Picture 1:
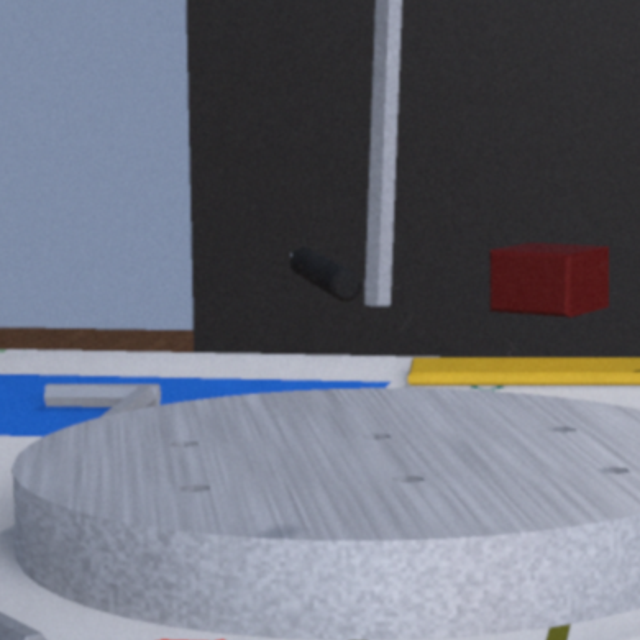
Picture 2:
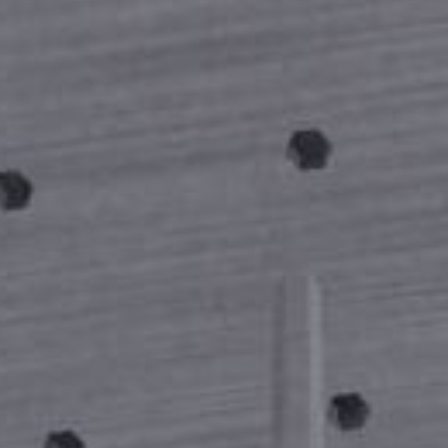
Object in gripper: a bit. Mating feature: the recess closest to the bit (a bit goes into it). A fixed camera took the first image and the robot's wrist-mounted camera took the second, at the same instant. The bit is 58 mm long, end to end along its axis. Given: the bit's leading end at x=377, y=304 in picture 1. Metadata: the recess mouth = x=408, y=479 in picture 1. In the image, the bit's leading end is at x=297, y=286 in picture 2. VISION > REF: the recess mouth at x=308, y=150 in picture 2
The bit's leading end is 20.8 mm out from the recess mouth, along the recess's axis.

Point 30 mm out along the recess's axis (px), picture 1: x=406, y=227
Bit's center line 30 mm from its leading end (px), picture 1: x=386, y=47
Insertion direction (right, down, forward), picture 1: [0.00, 0.99, 0.14]
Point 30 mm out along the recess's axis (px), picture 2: x=314, y=293
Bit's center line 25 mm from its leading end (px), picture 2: x=297, y=422
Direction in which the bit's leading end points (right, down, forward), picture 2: [-0.01, -0.35, 0.94]
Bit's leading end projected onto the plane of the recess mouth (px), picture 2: x=295, y=188
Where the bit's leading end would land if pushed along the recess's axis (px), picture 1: x=378, y=477

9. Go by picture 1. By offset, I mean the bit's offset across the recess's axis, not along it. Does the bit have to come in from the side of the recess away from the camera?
Yes

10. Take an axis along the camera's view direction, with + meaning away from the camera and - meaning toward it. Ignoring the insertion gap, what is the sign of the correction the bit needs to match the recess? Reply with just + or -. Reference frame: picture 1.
-

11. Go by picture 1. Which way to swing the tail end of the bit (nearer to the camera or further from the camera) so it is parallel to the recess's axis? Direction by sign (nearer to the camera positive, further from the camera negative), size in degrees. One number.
+1

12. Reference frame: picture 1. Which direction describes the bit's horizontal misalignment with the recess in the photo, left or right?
Left

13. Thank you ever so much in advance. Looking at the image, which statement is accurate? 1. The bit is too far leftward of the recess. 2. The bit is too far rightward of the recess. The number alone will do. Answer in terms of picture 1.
1

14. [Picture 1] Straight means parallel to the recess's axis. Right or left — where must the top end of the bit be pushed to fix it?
It must be pushed to the left.

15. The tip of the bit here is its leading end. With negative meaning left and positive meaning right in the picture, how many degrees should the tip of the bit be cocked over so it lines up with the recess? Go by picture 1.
3°

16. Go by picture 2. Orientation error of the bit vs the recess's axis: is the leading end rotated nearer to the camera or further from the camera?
Further

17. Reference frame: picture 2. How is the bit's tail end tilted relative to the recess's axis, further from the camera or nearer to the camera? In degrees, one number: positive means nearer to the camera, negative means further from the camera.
+3
